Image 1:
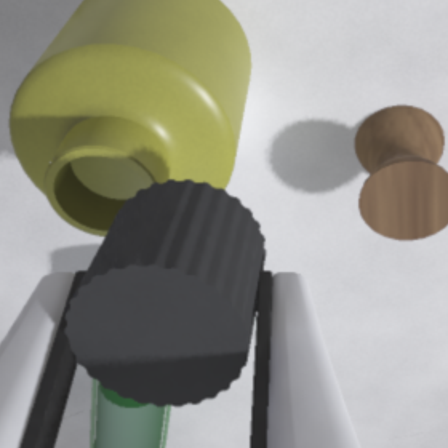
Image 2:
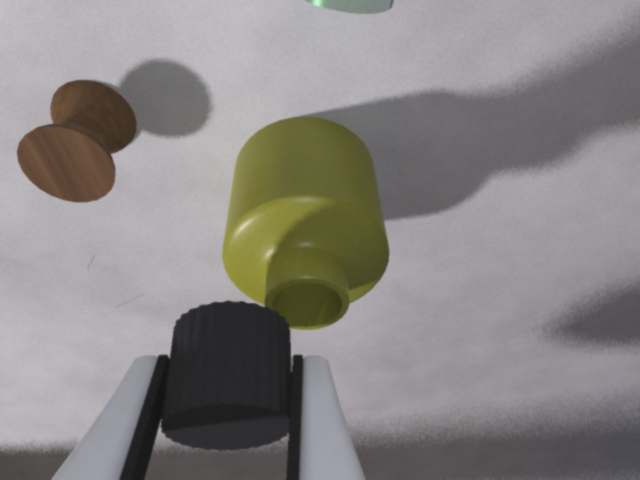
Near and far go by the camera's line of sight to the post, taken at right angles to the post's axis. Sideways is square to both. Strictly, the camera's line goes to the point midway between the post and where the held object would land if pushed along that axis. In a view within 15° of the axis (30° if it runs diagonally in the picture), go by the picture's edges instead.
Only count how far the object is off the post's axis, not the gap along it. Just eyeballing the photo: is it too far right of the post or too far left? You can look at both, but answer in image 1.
It's too far right.
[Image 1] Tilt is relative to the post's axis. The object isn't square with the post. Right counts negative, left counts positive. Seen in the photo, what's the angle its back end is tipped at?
4°
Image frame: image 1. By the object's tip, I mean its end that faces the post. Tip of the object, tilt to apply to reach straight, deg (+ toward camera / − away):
5°
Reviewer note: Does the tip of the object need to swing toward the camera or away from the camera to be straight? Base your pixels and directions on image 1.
The tip needs to swing 5° toward the camera.
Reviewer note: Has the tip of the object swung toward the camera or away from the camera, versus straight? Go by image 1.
The tip has swung 5° away from the camera.
